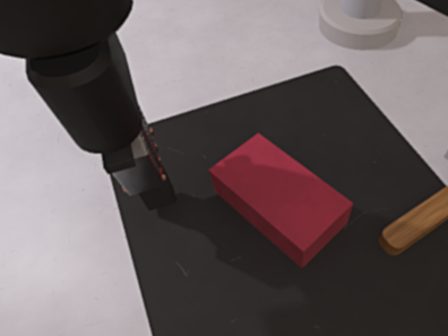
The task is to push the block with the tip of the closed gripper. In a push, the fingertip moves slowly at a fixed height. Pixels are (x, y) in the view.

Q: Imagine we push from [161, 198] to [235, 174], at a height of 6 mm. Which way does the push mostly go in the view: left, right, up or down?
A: right

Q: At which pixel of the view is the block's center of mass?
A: [279, 196]

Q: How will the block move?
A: It slides, and turns clockwise by about 20° (seen from above).
